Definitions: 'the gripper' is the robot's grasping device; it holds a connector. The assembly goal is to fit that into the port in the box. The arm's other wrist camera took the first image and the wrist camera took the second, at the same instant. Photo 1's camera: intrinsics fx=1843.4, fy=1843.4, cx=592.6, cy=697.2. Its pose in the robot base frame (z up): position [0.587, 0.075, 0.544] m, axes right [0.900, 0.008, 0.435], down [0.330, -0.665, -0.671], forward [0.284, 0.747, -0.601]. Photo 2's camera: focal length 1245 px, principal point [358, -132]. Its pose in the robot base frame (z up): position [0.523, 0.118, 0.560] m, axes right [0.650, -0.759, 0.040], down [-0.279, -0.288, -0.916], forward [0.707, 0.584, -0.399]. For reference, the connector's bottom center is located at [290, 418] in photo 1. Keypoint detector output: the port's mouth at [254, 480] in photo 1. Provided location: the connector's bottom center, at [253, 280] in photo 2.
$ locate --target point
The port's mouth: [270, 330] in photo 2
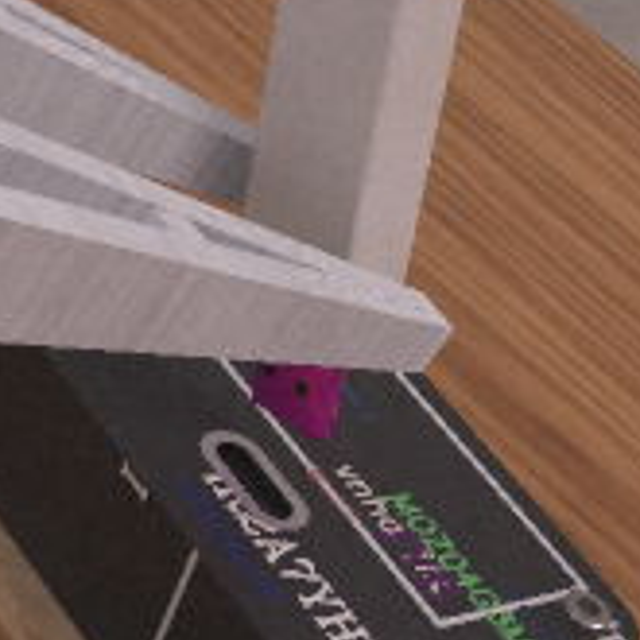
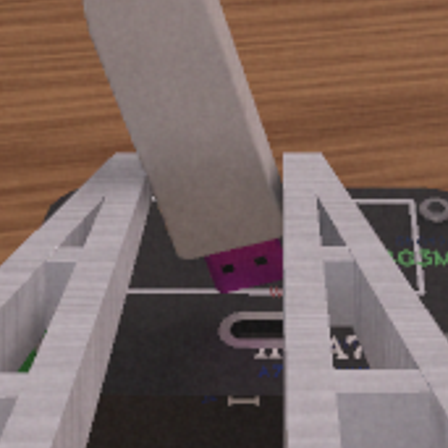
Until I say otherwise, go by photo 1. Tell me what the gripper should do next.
Swing the connector's upper end 12° right and 12° to the near side, pivoting on its bottom. Shift the connector 0.6 mm left and 3.6 mm to the near side. Then slide it straight in.
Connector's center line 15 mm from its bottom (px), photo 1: [327, 226]
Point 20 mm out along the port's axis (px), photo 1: [349, 264]
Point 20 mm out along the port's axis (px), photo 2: [272, 178]
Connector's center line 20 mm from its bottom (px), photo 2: [198, 132]
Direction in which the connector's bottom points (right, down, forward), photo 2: [0.25, 0.89, 0.38]
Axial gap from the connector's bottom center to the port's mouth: 4.0 mm
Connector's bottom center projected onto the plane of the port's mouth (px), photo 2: [253, 309]
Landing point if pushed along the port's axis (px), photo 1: [273, 458]
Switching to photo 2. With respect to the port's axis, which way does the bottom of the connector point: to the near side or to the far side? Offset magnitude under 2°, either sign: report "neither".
neither
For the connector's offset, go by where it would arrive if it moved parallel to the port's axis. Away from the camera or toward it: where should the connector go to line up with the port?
Toward it
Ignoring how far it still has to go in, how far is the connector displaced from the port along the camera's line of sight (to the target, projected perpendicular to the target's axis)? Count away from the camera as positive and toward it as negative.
+3.2 mm
